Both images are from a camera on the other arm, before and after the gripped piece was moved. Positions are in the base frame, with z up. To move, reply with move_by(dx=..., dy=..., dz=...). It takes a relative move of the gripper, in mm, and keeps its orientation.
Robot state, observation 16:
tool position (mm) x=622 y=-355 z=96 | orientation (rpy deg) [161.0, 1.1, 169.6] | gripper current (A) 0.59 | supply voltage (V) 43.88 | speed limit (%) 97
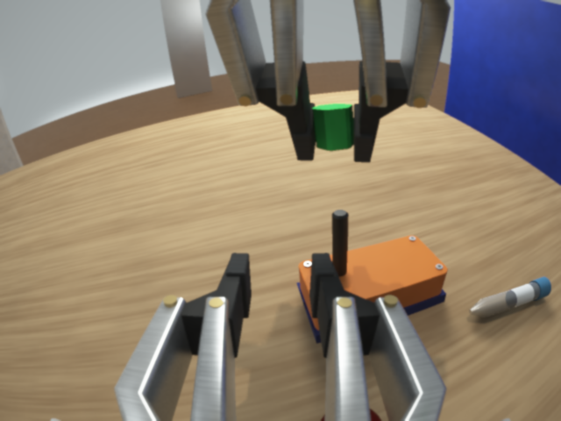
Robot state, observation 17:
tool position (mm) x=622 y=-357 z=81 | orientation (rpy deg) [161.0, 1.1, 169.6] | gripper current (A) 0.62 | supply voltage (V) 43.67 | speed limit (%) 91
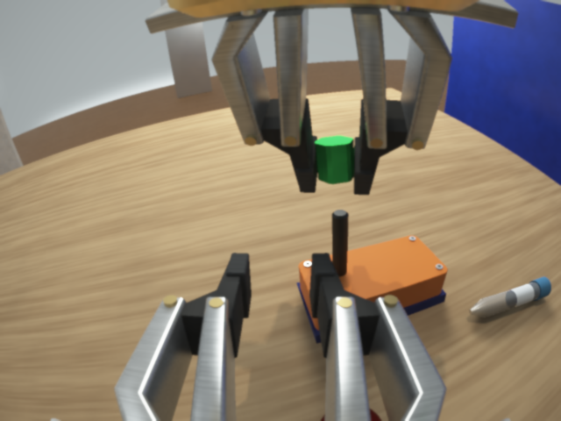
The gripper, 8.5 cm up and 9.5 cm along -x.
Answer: move_by(dx=-95, dy=0, dz=85)
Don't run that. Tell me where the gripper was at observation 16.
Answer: x=622 y=-355 z=96
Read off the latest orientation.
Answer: [161.0, 1.1, 169.6]
